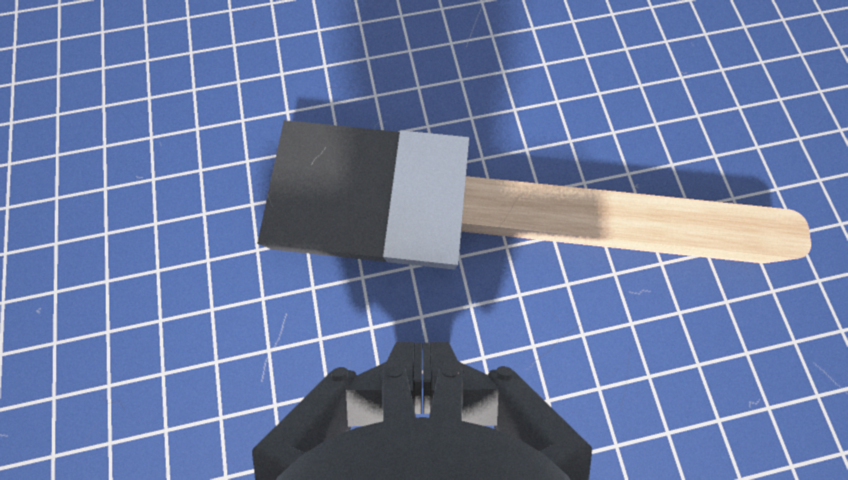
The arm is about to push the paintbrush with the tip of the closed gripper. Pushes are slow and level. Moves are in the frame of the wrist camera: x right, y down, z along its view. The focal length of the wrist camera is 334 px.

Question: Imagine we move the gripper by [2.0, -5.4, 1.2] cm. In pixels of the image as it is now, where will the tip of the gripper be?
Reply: [475, 203]

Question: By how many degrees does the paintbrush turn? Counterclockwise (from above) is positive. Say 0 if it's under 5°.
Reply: 0
